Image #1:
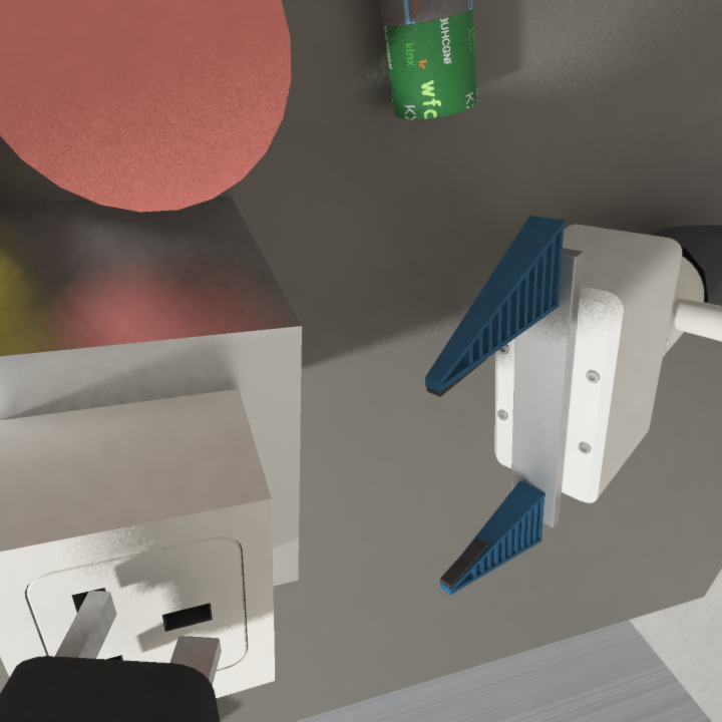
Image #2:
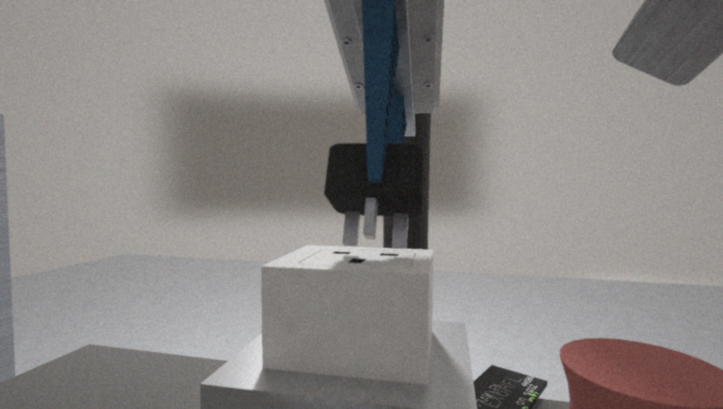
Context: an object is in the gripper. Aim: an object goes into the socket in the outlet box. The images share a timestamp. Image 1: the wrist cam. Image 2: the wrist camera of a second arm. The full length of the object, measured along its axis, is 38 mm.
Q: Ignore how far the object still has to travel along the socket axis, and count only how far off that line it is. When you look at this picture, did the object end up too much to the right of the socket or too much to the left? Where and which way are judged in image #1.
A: right
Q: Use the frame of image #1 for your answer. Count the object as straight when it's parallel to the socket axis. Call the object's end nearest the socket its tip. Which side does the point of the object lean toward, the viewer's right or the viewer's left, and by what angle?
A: The viewer's right, 22°
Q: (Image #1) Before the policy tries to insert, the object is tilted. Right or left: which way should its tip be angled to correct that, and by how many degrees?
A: Left, 22 degrees
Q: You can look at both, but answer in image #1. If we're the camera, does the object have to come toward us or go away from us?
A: away from us
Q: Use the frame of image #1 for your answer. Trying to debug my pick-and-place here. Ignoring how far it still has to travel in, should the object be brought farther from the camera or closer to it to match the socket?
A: Farther
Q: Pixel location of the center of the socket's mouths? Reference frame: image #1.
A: x=150, y=626
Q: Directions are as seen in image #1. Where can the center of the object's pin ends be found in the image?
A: x=163, y=639
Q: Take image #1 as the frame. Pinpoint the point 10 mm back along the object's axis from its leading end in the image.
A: x=144, y=690
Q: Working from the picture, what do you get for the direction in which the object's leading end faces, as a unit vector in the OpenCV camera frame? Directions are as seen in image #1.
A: [0.04, -0.51, 0.86]
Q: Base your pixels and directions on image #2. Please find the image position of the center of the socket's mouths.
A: x=360, y=257
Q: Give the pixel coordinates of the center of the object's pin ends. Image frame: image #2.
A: x=371, y=241
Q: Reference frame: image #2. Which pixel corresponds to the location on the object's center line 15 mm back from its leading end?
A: x=374, y=207
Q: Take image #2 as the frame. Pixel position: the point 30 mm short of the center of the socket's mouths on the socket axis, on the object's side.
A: x=361, y=187
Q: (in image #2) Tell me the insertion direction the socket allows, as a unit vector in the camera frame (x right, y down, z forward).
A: [0.00, 1.00, 0.05]
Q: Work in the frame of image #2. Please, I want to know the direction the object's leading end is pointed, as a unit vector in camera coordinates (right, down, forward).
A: [-0.09, 0.95, -0.31]
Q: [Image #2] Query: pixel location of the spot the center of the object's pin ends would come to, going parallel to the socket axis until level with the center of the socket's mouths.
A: x=371, y=259
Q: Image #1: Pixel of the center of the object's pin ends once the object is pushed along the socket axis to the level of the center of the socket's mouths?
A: x=161, y=607
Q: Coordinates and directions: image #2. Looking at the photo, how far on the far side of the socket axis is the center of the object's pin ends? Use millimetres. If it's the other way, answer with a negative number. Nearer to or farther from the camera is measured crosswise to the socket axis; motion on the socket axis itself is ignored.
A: -3.6
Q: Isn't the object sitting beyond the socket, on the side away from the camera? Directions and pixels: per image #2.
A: No
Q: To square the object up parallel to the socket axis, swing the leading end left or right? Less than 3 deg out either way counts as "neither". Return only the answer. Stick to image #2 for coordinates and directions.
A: Right
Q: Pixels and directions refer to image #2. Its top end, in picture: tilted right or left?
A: right
